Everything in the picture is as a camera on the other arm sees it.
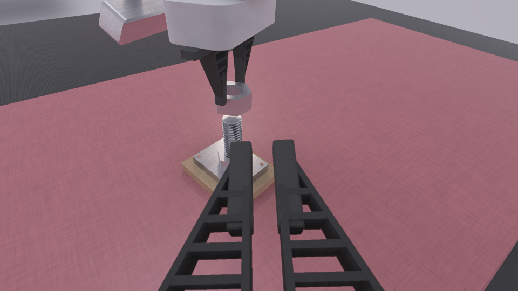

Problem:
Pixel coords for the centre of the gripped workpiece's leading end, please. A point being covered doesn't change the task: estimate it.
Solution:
(232, 106)
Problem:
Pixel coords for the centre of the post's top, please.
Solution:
(231, 117)
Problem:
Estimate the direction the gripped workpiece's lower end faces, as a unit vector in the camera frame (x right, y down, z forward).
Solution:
[-0.03, 0.76, 0.65]
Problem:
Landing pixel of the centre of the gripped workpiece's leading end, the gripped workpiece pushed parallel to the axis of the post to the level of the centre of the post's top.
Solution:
(233, 116)
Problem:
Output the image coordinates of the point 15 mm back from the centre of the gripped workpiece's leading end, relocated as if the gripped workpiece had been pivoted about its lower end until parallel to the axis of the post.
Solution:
(232, 92)
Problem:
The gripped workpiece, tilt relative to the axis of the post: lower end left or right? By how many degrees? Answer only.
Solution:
Left, 1°
